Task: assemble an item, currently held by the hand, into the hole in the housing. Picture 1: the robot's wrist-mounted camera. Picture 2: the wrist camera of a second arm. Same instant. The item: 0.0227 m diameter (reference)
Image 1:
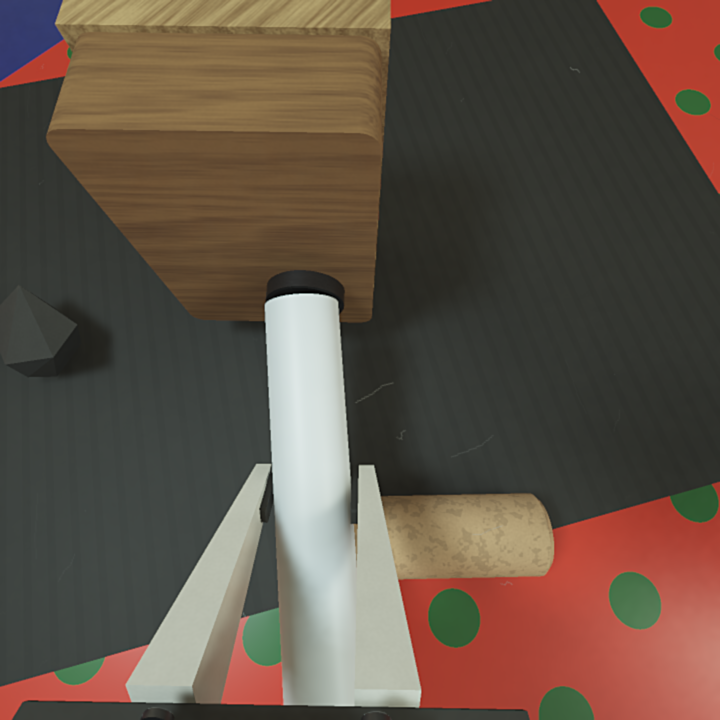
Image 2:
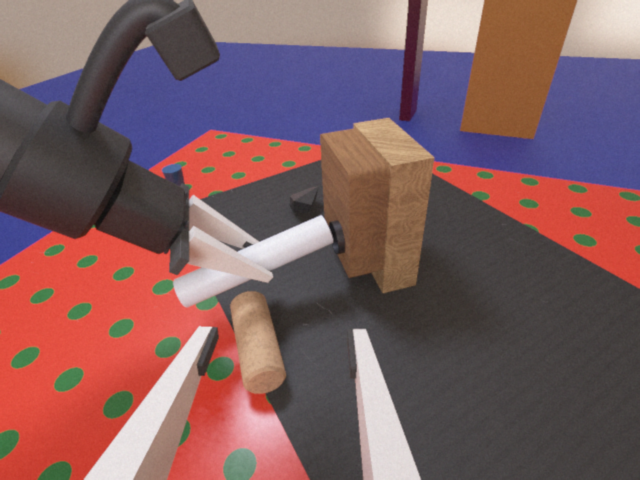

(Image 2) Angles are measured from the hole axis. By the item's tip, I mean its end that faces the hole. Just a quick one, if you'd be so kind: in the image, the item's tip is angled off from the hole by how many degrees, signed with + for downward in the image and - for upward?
-11.6°
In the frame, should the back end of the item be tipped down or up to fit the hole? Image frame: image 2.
up
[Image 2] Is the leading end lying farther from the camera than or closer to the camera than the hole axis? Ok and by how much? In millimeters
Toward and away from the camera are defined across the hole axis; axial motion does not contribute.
6.8 mm closer
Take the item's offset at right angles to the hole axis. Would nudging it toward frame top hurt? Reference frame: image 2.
Yes
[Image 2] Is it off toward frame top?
Yes
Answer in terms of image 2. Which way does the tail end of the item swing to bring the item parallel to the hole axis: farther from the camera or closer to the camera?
Closer
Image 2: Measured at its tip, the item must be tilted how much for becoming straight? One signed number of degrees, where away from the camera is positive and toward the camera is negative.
+2.6°
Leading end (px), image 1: (301, 304)
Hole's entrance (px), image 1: (305, 304)
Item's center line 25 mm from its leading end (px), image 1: (306, 383)
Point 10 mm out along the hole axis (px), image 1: (303, 331)
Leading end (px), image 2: (326, 229)
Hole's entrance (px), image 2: (333, 238)
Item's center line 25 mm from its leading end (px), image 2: (296, 242)
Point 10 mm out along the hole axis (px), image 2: (321, 240)
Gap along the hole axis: 5.2 mm
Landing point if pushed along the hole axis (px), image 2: (333, 227)
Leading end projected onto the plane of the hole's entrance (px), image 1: (302, 290)
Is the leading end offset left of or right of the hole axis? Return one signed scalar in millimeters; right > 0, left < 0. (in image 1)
-1.1
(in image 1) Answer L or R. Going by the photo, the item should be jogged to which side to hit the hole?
R
